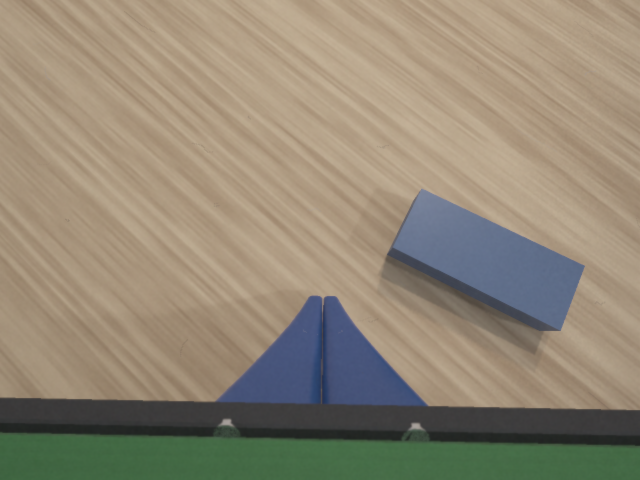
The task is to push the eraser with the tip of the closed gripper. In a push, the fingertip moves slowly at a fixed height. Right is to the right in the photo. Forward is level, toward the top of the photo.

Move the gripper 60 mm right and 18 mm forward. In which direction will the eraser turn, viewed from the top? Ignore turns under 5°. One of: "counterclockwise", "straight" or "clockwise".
clockwise
